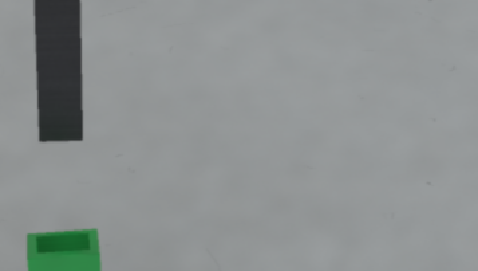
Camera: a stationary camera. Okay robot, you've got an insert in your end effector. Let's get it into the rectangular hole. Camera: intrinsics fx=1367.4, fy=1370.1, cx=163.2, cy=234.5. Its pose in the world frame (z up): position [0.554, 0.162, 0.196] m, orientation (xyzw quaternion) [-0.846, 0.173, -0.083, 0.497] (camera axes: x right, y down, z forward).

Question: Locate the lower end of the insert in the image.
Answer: (60, 136)
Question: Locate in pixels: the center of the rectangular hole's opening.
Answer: (62, 242)
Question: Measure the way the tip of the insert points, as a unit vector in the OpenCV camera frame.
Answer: [-0.01, 0.87, 0.49]
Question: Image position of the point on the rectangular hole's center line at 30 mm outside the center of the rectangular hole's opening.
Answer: (53, 119)
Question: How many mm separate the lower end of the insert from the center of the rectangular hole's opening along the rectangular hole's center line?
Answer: 11.6 mm
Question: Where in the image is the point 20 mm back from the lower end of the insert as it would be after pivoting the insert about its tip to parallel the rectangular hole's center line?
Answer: (54, 58)
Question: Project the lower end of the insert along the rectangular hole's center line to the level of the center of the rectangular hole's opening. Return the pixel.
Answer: (64, 180)
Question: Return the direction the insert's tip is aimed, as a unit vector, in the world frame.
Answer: [-0.04, 0.01, -1.00]
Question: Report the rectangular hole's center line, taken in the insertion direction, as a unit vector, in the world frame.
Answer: [0.00, 0.00, -1.00]
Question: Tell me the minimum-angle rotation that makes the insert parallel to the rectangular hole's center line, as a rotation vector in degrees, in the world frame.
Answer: [-1, -2, 0]
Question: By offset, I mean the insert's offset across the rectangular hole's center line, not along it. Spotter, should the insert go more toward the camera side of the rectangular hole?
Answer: Yes
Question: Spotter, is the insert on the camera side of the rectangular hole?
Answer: No
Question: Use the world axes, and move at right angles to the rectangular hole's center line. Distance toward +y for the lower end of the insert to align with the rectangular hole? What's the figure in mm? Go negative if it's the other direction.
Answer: -28.7
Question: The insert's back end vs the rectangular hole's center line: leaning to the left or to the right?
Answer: right
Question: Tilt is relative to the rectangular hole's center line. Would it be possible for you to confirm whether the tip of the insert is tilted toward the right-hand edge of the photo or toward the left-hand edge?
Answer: It is tilted toward the left-hand edge.
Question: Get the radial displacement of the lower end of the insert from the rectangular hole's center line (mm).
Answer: 30.4
